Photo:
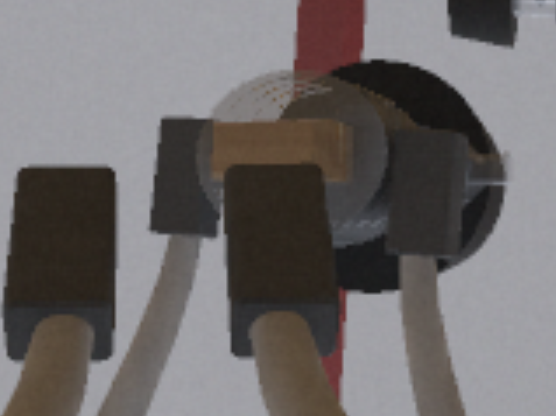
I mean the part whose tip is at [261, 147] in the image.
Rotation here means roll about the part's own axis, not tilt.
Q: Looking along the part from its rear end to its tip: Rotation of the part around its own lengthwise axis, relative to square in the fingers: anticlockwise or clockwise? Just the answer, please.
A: clockwise

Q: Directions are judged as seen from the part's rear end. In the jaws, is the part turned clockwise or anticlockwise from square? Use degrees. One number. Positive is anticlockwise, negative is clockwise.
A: -4
